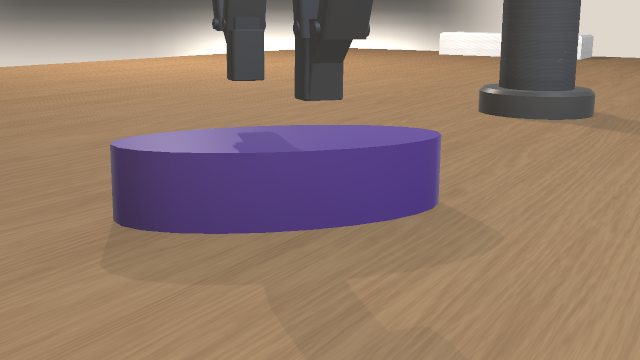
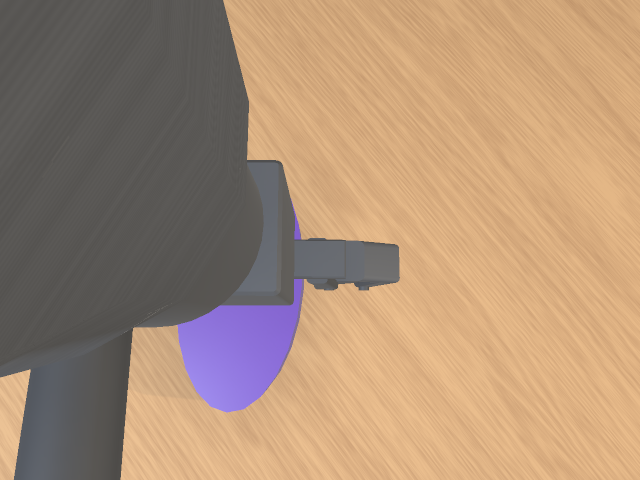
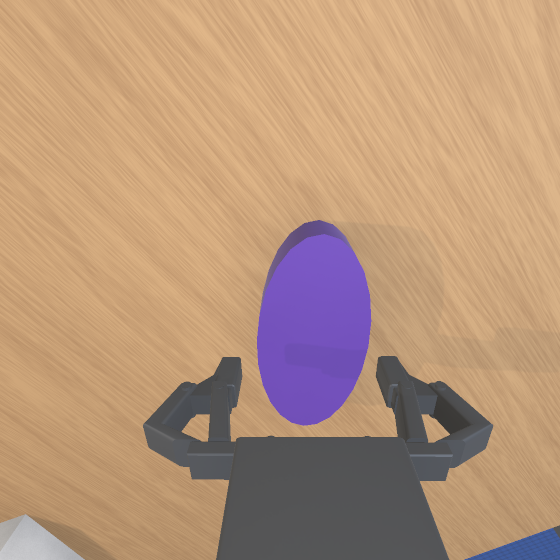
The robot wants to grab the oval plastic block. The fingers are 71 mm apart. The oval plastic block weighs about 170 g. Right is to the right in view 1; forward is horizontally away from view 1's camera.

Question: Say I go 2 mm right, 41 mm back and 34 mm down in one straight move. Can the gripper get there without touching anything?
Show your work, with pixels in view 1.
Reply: Path of the gripper's tip: (277, 88) to (278, 199)
Height above the table: 47 mm to 13 mm
After 30 mm, a finger hits the oval plastic block at (231, 133).
Answer: No
